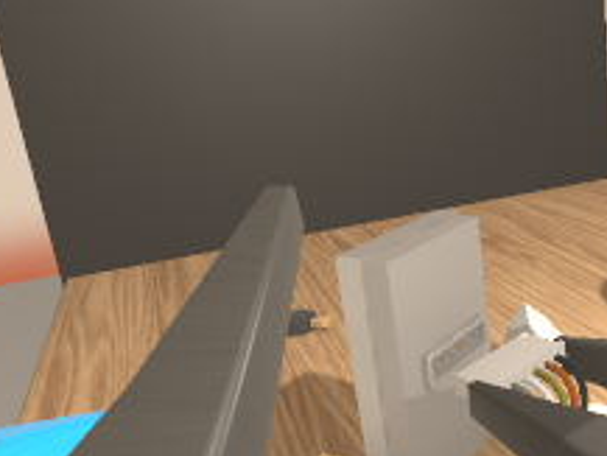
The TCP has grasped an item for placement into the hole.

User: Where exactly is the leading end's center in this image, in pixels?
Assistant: (492, 362)

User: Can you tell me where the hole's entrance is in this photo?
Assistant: (460, 350)

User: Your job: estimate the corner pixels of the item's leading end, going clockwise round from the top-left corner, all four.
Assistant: (452, 374), (525, 331), (527, 351), (456, 395)

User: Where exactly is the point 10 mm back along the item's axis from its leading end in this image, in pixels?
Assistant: (511, 369)

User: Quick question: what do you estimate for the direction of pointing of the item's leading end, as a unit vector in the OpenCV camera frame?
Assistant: [-0.72, -0.15, 0.68]

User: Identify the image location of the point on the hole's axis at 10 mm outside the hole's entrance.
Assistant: (483, 353)

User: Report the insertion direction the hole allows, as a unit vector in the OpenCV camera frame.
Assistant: [-0.89, -0.05, 0.46]

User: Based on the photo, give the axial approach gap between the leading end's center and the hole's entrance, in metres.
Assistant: 0.0145

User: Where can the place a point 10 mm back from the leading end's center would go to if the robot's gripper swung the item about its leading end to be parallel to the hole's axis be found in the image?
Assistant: (516, 365)

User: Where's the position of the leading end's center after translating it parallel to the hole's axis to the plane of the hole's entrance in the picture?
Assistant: (458, 358)

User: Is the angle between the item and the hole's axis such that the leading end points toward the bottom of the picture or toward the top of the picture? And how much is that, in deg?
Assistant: 8.1° up

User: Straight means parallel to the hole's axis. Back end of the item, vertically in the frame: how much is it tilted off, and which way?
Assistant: 8.1°, down

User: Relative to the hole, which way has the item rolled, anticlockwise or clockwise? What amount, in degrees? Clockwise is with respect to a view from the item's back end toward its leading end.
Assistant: 4.0° anticlockwise

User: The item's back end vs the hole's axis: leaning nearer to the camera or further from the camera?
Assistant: nearer
